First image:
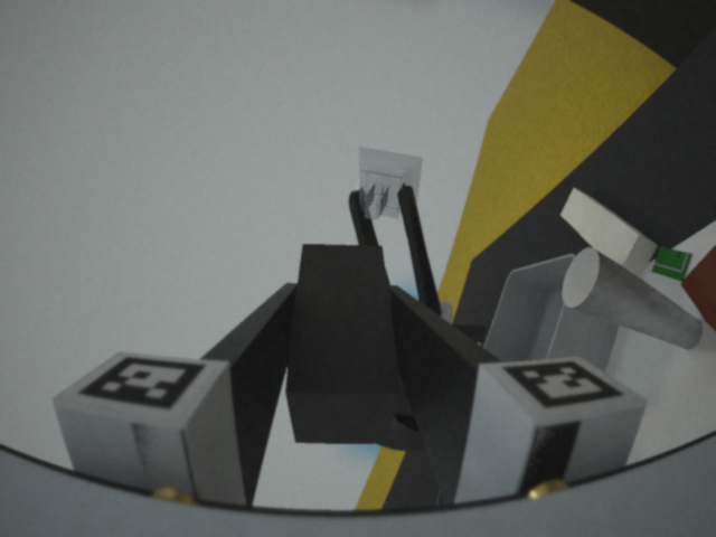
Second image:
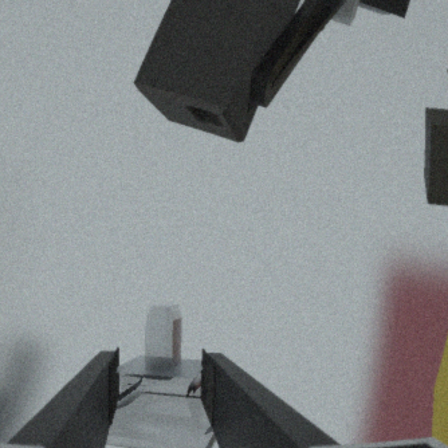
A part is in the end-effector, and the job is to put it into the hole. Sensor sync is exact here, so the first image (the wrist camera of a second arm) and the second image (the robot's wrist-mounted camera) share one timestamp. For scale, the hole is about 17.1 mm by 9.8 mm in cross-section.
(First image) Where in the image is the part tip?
(370, 210)

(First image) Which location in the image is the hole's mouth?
(355, 284)

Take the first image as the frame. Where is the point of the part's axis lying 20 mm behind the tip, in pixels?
(379, 195)

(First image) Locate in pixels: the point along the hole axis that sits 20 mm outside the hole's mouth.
(354, 256)

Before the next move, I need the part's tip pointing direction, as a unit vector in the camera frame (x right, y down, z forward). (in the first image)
[-0.32, 0.59, -0.74]

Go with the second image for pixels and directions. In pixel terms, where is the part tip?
(164, 305)

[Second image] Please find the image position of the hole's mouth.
(205, 117)

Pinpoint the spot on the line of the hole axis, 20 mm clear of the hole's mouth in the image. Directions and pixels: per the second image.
(184, 171)

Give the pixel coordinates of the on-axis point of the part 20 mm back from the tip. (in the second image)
(163, 363)

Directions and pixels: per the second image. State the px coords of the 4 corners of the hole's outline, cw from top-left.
(186, 105), (214, 113), (224, 129), (198, 121)

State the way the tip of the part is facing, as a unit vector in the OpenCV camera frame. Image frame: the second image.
[0.03, -0.99, -0.11]

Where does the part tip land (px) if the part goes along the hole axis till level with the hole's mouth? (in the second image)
(234, 126)

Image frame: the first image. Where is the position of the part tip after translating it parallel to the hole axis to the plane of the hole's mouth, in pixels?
(378, 285)

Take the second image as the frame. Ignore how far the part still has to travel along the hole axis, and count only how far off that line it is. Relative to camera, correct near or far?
Far

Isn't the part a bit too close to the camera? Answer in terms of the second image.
Yes

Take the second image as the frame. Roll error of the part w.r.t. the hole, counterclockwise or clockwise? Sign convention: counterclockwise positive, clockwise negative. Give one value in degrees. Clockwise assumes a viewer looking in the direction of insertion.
-2

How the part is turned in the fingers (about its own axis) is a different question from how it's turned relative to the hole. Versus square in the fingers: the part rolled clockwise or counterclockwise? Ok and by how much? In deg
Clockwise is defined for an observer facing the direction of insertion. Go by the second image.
counterclockwise, 17°

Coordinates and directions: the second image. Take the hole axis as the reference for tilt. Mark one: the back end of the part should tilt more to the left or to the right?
left

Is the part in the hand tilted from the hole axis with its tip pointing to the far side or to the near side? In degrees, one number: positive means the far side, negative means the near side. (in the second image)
+7

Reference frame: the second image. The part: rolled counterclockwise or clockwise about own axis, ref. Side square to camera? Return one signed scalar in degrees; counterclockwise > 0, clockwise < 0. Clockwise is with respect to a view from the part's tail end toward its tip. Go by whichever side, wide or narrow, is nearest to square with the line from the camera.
+16

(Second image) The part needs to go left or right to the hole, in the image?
Left

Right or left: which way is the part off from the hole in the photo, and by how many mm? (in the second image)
Right, 10 mm

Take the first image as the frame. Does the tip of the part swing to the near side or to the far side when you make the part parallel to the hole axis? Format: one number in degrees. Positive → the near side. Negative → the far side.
-3
